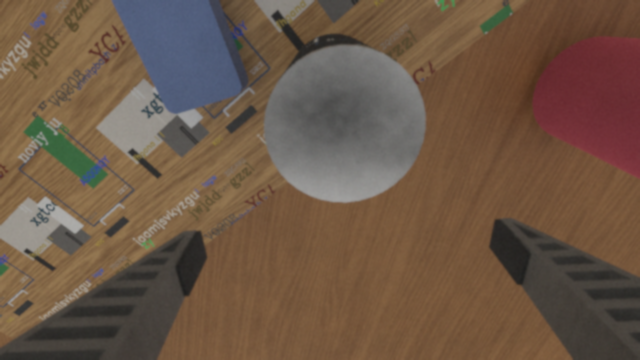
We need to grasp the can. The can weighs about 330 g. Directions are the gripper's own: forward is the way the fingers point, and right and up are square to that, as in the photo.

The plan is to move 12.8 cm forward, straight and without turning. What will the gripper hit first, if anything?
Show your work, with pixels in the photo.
Path of the gripper's tip: [346, 238] to [333, 132]
Height above the table: 15.3 cm to 2.5 cm
After 9.5 cm, the body of the gripper hits the can at [333, 201].
Answer: The can

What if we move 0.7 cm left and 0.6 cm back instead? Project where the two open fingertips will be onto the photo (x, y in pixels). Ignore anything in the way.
[178, 255] and [477, 244]

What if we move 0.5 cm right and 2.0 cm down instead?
[228, 285] and [495, 276]

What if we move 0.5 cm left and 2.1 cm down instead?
[201, 287] and [467, 277]

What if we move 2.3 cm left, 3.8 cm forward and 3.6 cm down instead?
[197, 258] and [400, 250]

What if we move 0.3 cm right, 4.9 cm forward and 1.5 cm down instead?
[245, 210] and [448, 202]

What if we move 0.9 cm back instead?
[196, 259] and [503, 248]
